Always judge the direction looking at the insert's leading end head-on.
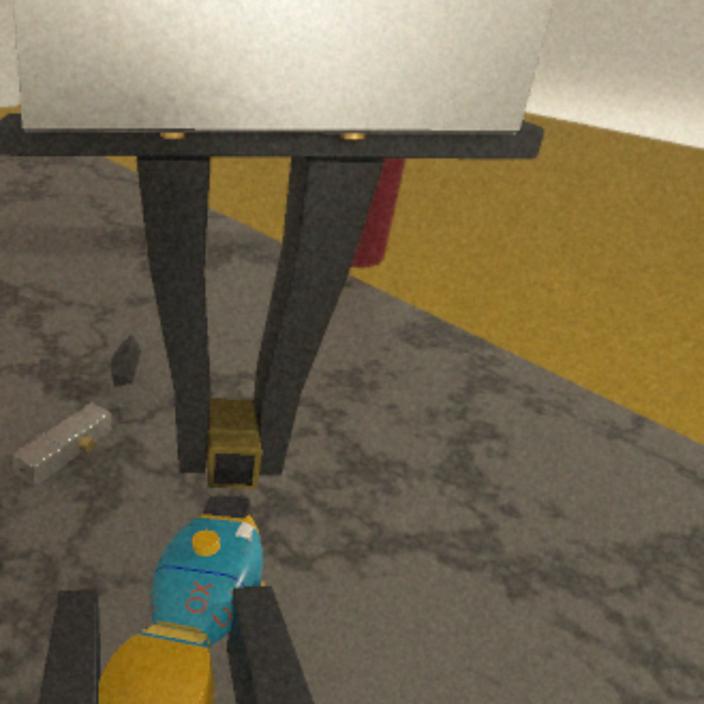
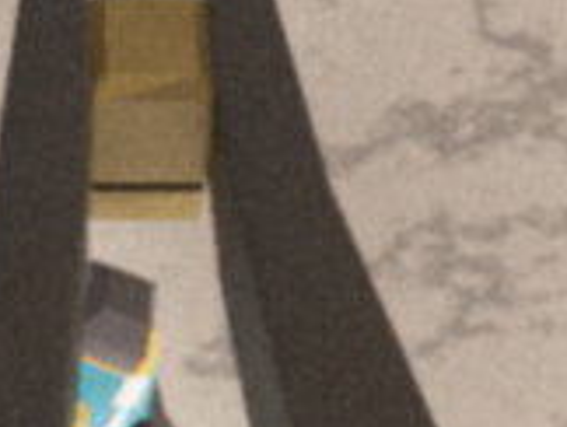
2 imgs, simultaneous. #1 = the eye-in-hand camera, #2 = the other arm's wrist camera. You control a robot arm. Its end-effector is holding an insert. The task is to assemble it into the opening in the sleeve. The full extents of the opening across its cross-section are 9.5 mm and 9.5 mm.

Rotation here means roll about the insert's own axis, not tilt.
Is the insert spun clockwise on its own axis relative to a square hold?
yes
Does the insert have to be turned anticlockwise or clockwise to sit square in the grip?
anticlockwise
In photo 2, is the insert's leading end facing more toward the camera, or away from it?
toward
